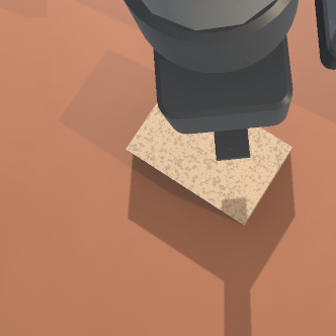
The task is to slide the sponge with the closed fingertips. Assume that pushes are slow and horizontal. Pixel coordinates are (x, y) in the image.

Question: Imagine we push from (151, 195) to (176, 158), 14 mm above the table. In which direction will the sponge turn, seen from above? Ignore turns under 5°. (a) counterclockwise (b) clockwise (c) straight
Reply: b
